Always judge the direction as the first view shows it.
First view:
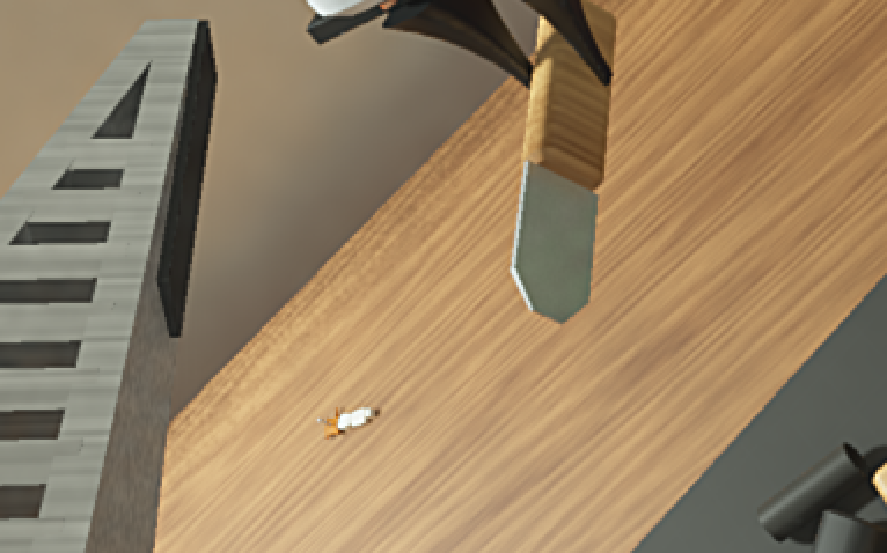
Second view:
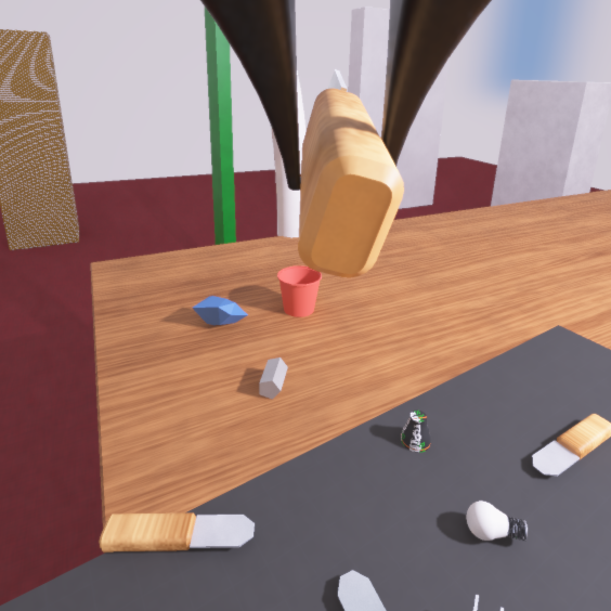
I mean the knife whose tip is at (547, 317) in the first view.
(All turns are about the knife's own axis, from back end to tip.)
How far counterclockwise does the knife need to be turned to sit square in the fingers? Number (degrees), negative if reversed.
-17
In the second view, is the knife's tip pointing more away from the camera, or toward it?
Away
